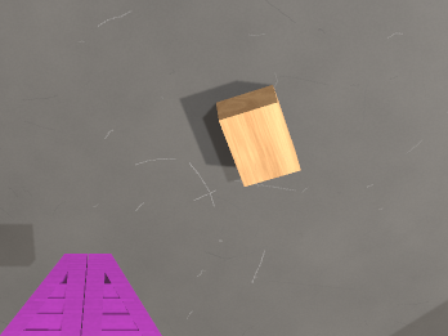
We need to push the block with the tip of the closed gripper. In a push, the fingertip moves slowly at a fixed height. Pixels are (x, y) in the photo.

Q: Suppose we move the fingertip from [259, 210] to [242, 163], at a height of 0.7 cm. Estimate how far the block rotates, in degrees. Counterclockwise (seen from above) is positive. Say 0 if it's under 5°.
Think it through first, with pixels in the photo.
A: In the photo, it goes mostly up.
The center of mass is at [258, 136].
The push's line passes left of the center of mass.
Pushing up, left of the center of mass, turns it clockwise.
Answer: -18
